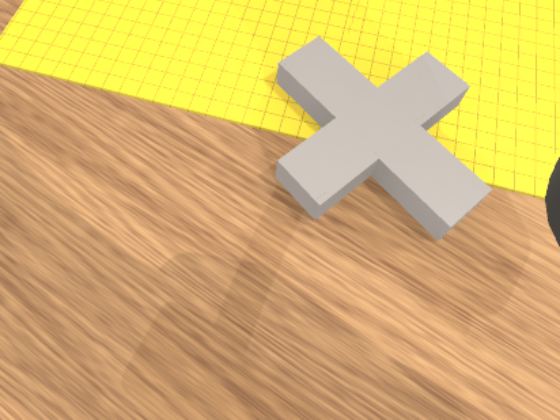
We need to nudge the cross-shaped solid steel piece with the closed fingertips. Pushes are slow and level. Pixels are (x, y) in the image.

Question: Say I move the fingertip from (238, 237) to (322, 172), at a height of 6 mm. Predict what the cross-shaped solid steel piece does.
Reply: It slides along with almost no turn.
